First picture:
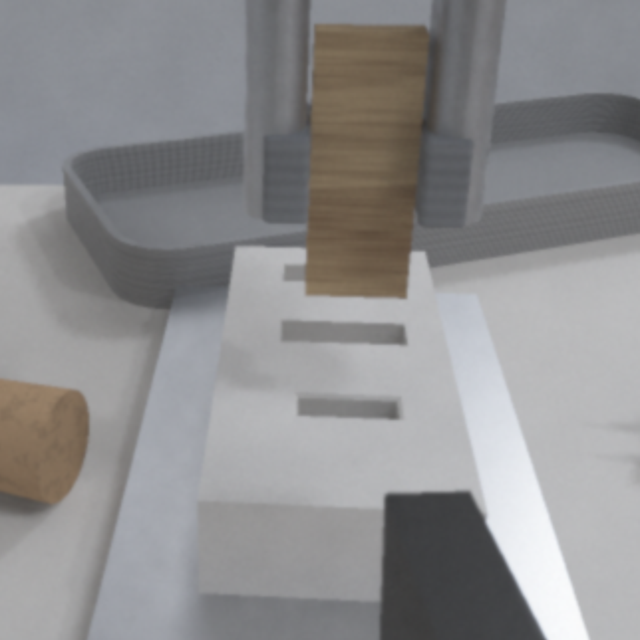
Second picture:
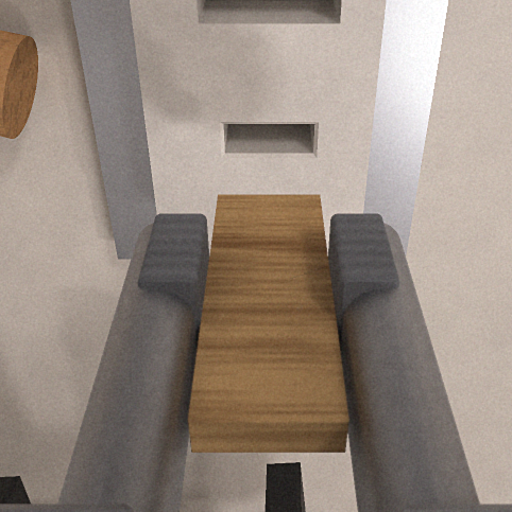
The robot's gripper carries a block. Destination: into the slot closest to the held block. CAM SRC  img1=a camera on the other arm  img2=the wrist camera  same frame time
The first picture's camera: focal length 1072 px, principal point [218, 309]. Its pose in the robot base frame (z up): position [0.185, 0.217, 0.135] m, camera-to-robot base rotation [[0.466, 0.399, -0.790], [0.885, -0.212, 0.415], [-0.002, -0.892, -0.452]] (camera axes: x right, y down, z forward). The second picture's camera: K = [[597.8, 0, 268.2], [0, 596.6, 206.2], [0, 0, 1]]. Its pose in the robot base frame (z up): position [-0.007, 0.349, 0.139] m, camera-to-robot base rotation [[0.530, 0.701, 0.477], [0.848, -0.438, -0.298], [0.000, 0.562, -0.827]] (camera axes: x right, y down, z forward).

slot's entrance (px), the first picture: [348, 405]
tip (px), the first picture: [355, 290]
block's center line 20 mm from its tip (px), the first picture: [361, 184]
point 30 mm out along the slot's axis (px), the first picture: [356, 261]
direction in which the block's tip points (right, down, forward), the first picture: [0.00, 0.89, 0.45]
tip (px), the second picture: [268, 208]
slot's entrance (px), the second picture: [269, 140]
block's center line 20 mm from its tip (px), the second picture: [268, 283]
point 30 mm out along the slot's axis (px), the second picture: [269, 223]
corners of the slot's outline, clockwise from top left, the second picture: [223, 125], [314, 125], [313, 154], [224, 154]
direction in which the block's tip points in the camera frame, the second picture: [0.00, -0.56, 0.83]
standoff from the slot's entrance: 24.5 mm
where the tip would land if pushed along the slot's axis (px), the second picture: [268, 142]
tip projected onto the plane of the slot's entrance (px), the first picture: [347, 407]

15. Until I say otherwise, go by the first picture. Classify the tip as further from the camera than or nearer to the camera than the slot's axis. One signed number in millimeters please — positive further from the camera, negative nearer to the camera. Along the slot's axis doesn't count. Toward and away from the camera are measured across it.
-0.5

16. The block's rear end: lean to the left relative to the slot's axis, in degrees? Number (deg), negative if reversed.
0

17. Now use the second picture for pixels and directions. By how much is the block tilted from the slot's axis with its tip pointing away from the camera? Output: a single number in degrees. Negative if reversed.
0
